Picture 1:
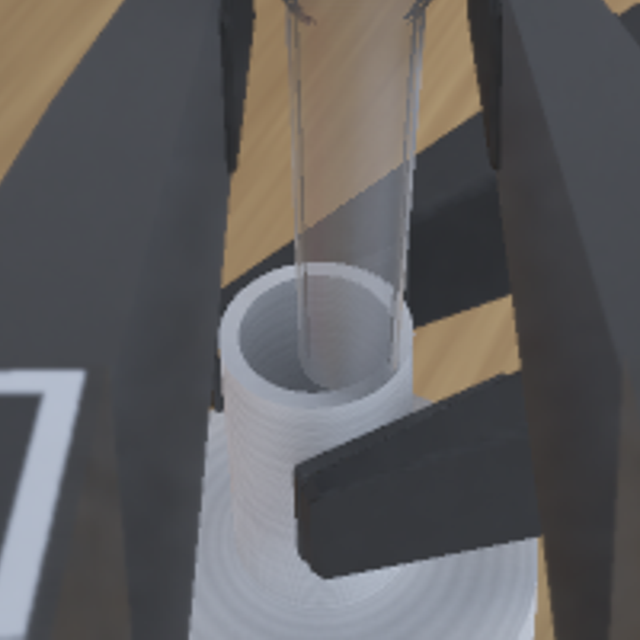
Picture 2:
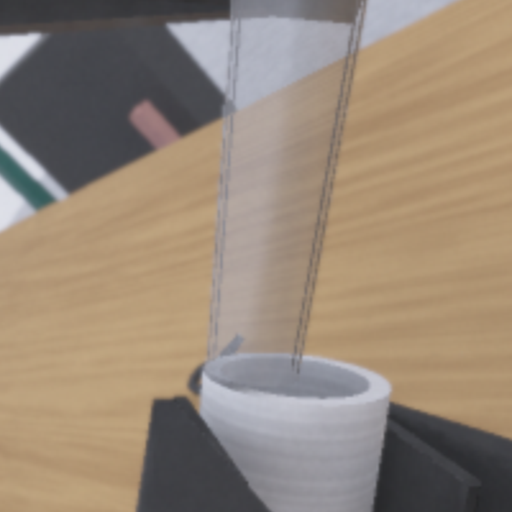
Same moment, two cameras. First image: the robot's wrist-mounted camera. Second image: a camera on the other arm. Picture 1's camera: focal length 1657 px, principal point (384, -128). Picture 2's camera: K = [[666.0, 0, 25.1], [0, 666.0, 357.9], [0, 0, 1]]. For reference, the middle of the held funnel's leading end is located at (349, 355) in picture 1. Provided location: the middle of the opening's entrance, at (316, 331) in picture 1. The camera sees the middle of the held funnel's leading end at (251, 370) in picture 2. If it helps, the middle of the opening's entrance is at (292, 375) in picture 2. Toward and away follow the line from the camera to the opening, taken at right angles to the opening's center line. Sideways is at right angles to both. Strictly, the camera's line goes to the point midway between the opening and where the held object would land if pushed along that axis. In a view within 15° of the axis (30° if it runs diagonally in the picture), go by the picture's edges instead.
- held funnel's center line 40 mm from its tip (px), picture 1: (354, 75)
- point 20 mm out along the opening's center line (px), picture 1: (311, 205)
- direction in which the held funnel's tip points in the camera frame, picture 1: [-0.03, 0.87, 0.49]
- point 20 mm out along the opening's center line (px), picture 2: (310, 222)
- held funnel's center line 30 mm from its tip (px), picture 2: (282, 127)
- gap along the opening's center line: 1 mm
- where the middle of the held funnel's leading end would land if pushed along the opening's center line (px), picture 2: (250, 378)
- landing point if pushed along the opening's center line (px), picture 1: (349, 361)

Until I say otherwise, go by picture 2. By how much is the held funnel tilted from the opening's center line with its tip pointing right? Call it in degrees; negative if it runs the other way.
-2

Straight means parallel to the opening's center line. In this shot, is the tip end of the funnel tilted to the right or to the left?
It's tilted to the left.

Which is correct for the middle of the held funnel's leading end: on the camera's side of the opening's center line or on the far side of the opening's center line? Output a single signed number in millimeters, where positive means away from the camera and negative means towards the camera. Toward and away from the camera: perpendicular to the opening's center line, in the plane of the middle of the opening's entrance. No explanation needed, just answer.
-3

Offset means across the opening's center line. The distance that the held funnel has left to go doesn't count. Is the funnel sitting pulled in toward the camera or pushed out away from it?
Pulled in toward the camera, 3 mm.

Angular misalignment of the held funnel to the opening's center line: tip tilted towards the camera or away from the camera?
away
